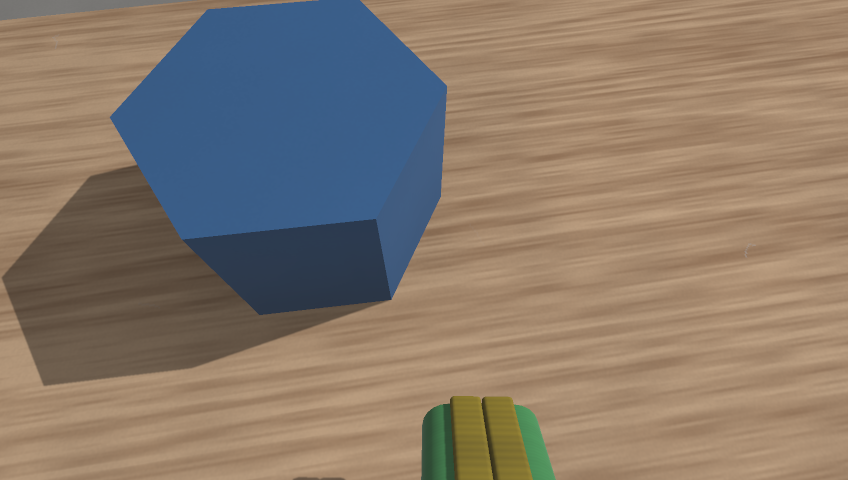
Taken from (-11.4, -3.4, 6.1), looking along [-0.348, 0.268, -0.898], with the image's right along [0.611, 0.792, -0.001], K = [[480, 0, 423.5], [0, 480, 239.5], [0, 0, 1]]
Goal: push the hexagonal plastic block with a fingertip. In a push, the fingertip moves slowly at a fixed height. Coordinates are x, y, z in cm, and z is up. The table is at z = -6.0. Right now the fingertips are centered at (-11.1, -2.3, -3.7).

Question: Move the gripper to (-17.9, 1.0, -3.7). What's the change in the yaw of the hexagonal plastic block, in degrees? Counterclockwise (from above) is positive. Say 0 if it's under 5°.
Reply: 36

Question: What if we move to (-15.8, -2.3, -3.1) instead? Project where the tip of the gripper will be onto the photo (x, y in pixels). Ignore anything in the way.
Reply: (336, 257)

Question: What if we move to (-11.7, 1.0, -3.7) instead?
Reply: (582, 324)
